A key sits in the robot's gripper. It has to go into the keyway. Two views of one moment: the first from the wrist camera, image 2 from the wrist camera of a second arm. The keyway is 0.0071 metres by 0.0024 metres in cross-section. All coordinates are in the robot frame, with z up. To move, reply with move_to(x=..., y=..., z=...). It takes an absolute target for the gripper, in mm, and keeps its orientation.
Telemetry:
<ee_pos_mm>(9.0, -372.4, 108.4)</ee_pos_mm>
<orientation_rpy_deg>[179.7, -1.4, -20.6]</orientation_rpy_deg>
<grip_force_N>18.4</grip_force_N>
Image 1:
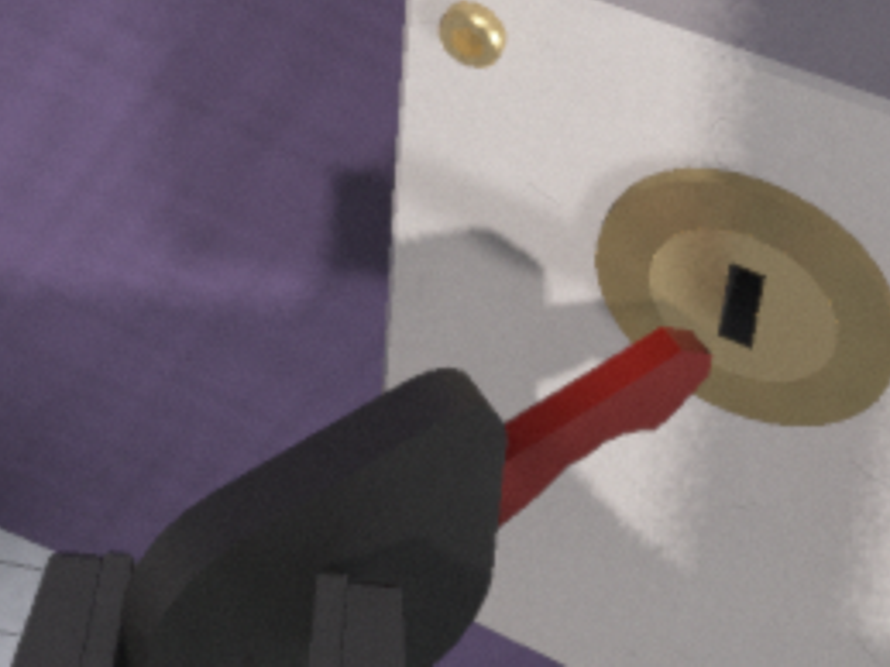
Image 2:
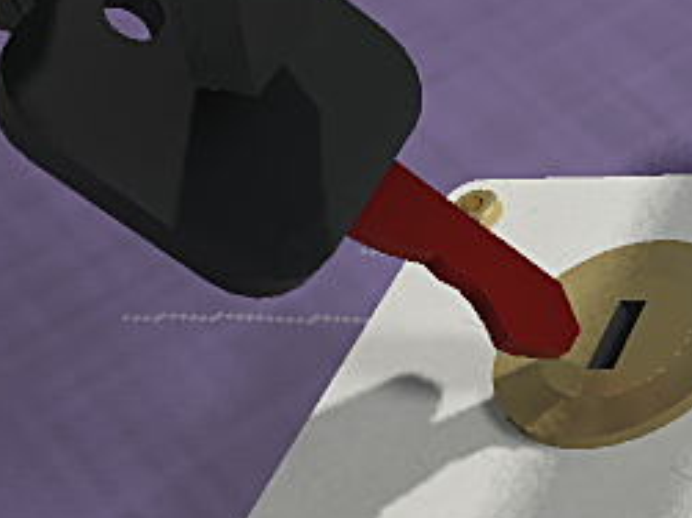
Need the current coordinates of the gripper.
(9.0, -372.4, 108.4)
